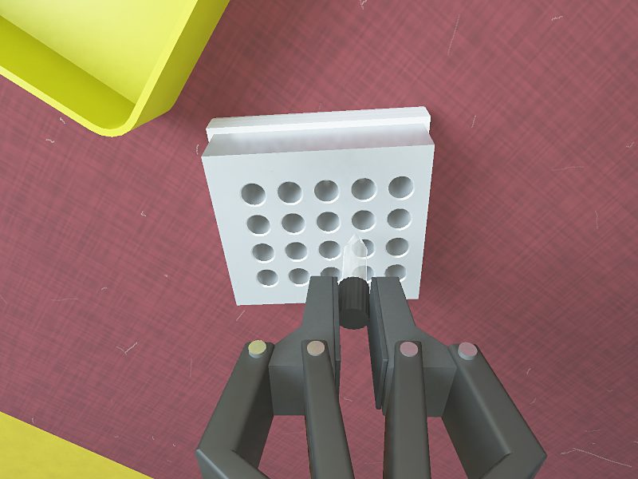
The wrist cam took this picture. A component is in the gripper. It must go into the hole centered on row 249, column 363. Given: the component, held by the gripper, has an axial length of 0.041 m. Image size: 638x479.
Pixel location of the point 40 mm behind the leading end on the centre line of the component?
x=352, y=316
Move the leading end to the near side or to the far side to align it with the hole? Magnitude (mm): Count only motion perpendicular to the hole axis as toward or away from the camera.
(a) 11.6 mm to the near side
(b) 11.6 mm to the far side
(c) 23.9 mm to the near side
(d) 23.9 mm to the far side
b
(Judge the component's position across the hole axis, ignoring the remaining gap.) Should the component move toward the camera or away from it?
away
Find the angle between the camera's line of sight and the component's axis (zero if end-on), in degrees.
41.0°
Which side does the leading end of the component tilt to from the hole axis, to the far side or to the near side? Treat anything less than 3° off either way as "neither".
near side
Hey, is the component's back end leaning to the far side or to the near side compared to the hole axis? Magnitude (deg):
far side, 5.1°
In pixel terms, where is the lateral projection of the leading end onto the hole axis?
x=364, y=258
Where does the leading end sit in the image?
x=356, y=236
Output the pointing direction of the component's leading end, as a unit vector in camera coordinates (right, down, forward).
[0.09, -0.66, 0.74]
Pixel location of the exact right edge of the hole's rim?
x=374, y=247
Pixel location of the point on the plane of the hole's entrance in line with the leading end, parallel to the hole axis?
x=355, y=227
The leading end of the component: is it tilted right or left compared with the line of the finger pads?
right
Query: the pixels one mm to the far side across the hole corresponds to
1.9
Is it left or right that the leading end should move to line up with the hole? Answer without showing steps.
right
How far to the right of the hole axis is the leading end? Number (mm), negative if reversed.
-2.4
